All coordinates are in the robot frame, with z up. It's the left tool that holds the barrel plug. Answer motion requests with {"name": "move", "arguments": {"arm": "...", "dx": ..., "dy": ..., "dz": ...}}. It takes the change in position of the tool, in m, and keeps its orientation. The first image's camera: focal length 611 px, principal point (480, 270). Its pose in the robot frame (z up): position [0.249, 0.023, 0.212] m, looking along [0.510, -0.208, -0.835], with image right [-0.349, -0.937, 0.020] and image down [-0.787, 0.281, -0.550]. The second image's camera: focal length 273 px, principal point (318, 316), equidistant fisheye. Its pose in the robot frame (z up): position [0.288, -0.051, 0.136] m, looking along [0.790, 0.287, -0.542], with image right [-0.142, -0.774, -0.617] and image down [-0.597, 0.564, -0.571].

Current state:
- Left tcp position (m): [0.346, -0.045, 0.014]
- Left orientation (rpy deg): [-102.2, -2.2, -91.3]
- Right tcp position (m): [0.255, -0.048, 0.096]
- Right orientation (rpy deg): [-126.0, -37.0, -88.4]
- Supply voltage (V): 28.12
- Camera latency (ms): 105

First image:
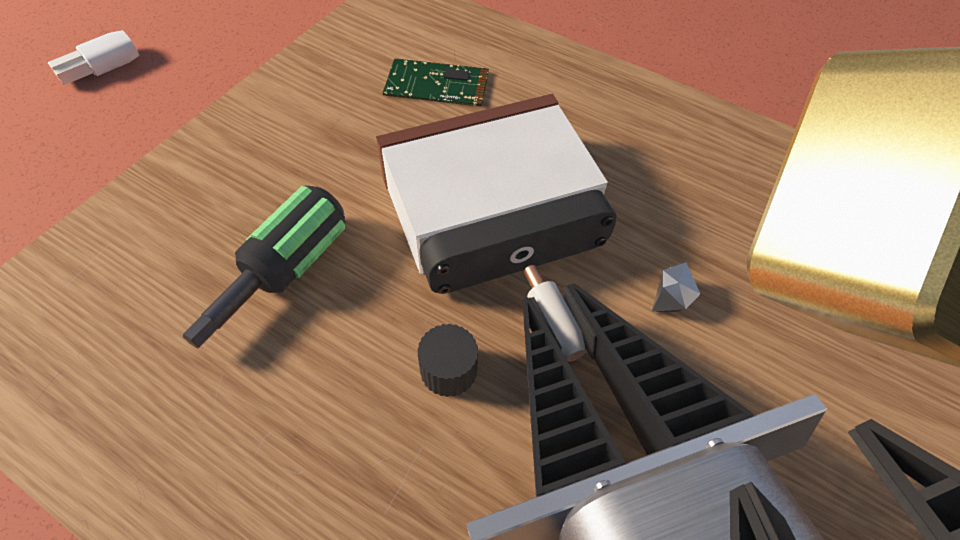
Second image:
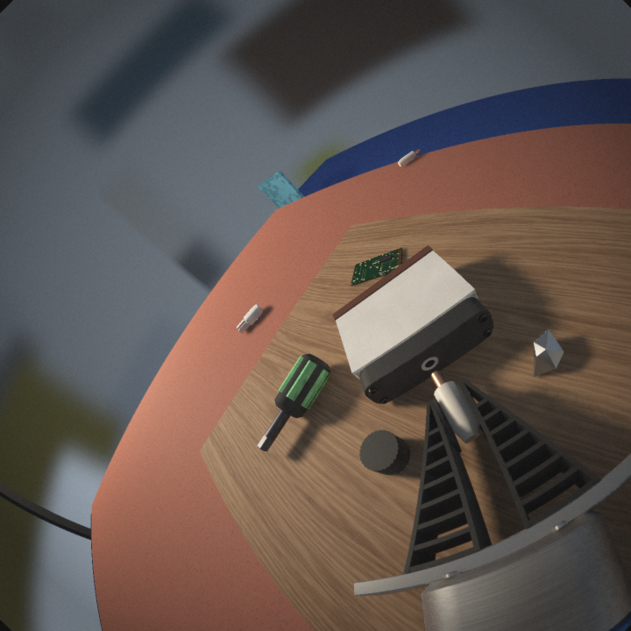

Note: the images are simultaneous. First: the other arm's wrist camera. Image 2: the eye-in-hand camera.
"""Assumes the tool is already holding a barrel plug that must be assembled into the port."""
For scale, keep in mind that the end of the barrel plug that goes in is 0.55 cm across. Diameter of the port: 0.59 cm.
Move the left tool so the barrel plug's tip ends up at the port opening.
{"name": "move", "arguments": {"arm": "left", "dx": 0.007, "dy": 0.000, "dz": -0.001}}
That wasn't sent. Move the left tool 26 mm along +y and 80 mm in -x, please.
{"name": "move", "arguments": {"arm": "left", "dx": -0.080, "dy": 0.026, "dz": 0.000}}
